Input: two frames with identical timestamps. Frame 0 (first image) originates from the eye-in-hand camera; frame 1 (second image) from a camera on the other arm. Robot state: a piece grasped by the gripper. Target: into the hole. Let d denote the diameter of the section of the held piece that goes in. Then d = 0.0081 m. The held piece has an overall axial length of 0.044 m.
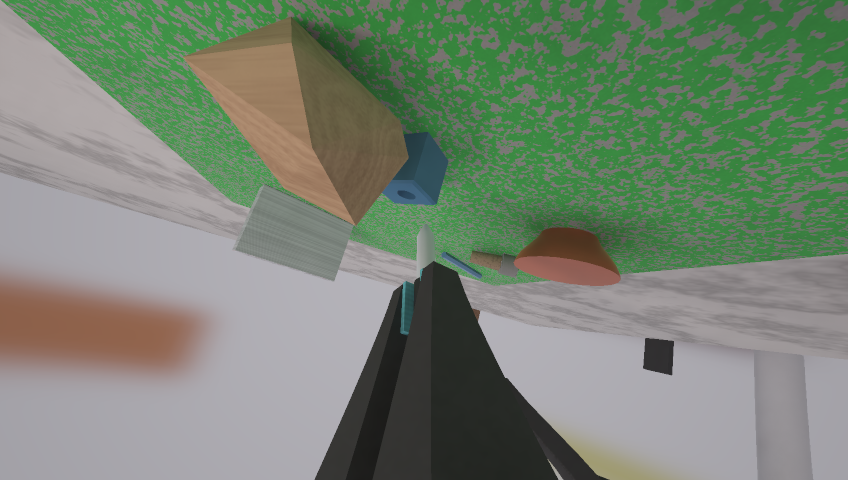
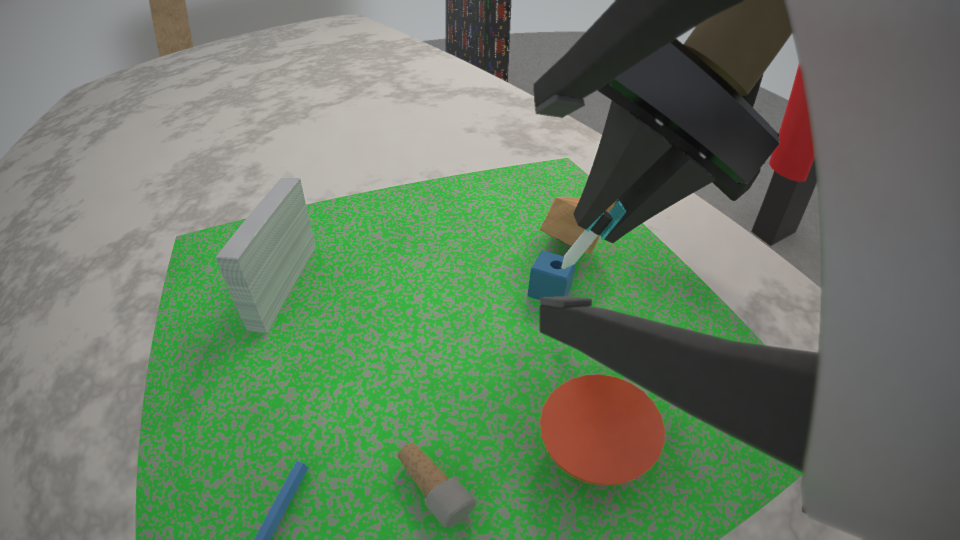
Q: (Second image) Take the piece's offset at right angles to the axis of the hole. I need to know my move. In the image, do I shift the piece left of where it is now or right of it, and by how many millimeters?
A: Left of it, 3.9 mm
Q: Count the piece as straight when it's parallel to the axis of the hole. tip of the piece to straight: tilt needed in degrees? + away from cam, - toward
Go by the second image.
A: +11.2°
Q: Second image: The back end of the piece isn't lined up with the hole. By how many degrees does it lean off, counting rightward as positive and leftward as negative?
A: +26.7°
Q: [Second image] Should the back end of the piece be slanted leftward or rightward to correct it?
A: It should be slanted leftward.
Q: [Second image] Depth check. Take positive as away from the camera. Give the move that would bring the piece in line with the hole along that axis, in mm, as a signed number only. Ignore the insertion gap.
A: +13.8
